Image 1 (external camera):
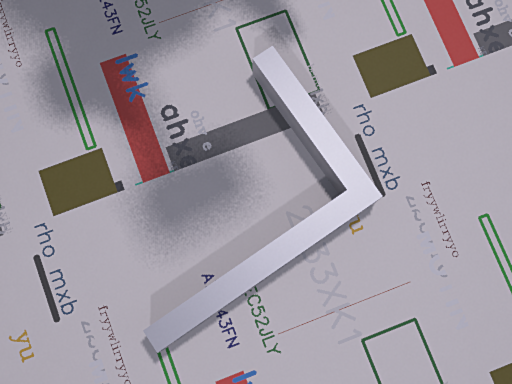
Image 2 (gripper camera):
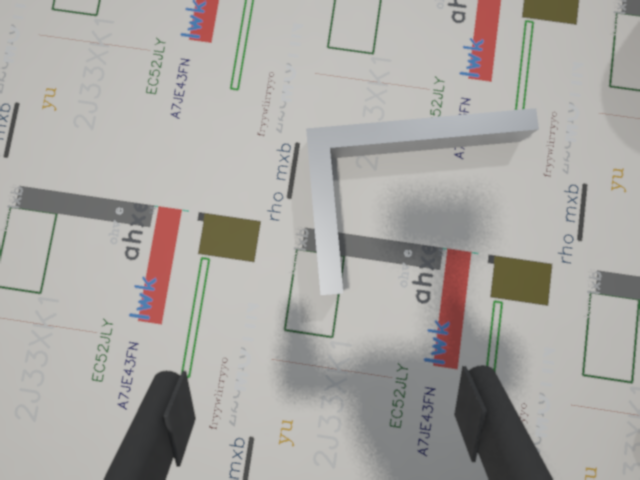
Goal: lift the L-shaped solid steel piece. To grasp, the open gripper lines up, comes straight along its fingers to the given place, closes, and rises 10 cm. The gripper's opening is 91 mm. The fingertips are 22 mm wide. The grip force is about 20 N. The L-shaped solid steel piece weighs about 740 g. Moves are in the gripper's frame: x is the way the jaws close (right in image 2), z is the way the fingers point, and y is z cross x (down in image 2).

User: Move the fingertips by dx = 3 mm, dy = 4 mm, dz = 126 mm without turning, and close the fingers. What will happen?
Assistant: The fingers miss it, and close on air.

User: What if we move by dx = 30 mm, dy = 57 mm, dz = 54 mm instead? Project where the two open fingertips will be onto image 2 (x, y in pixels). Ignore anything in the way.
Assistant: (295, 395) and (471, 392)

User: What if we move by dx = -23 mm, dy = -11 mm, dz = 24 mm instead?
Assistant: (145, 327) and (381, 323)

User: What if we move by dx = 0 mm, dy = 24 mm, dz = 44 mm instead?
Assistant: (225, 361) and (422, 358)

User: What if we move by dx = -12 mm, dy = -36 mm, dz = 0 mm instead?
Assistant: (135, 308) and (433, 303)

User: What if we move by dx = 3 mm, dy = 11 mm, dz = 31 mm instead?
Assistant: (223, 357) and (439, 354)

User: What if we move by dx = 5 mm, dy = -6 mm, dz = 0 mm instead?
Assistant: (202, 380) and (473, 375)

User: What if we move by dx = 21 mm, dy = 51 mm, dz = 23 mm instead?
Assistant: (269, 440) and (474, 437)

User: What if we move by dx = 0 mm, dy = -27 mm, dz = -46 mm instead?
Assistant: (113, 462) and (538, 456)
